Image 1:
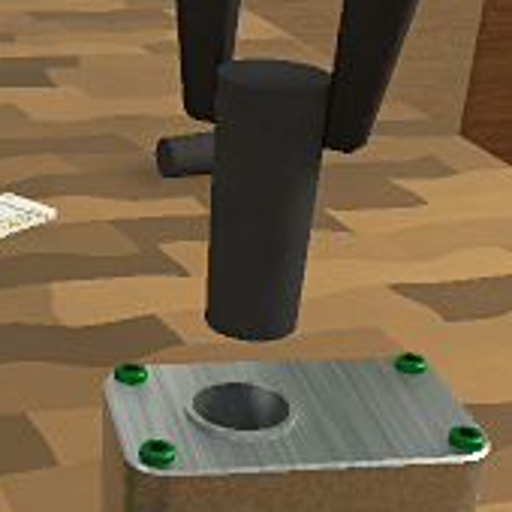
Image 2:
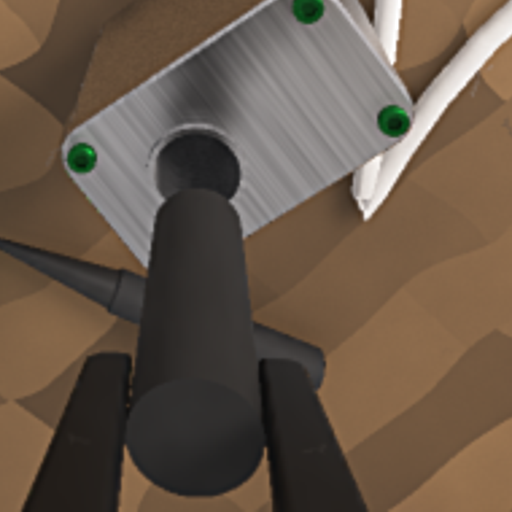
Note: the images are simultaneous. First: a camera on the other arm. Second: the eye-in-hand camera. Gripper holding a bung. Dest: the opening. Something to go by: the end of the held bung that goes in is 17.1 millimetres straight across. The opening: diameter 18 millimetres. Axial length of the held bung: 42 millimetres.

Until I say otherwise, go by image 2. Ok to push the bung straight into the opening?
Yes. It's lined up and straight, so slide it straight in.
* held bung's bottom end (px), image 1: (250, 321)
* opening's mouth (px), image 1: (240, 405)
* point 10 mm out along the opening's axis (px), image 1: (245, 356)
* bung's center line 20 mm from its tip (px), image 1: (261, 210)
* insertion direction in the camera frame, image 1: [-0.06, 0.82, 0.56]
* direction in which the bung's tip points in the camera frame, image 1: [-0.06, 0.82, 0.56]
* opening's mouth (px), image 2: (197, 173)
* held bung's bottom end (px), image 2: (197, 228)
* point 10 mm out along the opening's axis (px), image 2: (196, 204)
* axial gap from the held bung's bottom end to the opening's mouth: 16.9 mm
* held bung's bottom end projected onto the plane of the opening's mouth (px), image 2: (198, 174)
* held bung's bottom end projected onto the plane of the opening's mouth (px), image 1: (242, 406)
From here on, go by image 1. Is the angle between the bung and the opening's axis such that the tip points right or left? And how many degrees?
0°
